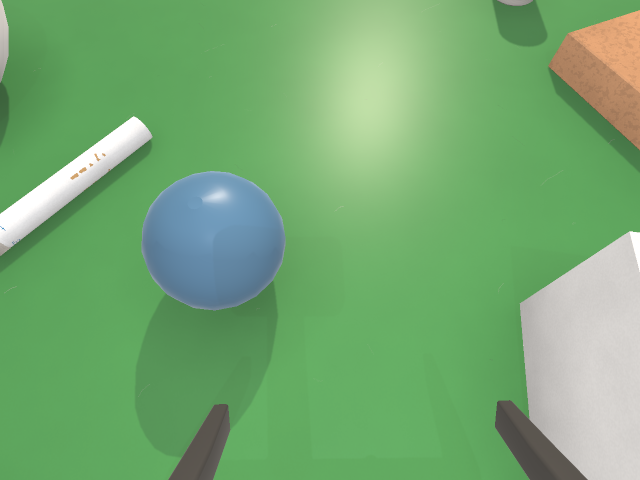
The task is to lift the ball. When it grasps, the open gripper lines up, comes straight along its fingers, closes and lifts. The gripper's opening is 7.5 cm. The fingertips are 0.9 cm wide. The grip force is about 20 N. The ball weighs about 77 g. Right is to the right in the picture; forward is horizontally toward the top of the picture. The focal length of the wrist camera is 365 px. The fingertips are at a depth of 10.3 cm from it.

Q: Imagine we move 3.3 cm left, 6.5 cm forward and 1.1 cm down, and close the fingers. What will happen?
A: A finger hits the ball on the way in.

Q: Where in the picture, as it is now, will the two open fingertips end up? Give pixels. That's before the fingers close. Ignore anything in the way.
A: (170, 233) and (361, 230)

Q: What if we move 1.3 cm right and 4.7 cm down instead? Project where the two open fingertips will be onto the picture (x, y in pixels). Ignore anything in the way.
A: (290, 421) and (481, 419)
